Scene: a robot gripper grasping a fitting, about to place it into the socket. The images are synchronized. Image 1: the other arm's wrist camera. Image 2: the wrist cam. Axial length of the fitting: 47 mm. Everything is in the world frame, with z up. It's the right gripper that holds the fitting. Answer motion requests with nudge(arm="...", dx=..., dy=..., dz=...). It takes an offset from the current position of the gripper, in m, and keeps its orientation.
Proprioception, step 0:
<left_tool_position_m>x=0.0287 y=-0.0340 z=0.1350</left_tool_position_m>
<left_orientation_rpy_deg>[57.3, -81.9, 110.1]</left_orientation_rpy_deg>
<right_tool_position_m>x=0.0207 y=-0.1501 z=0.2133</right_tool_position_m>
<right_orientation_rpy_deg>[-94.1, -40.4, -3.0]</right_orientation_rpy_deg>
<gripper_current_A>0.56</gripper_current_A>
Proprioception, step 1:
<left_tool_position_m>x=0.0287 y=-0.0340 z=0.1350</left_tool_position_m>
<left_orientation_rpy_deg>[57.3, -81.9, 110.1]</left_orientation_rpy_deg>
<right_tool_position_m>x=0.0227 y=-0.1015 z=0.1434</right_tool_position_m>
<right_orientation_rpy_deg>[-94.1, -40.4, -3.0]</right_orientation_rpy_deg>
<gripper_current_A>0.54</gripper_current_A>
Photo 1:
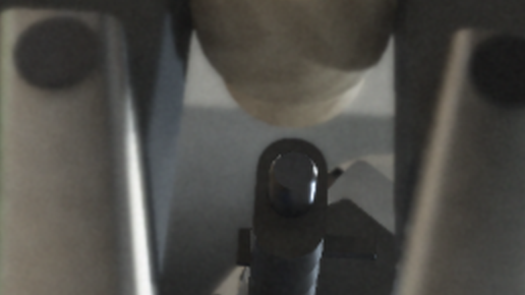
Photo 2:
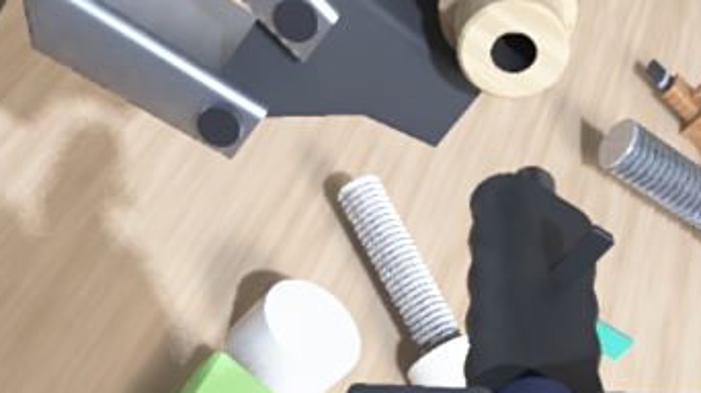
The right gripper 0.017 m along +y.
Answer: nudge(arm="right", dx=0.0000, dy=0.0170, dz=0.0000)
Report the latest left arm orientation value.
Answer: [57.3, -81.9, 110.1]
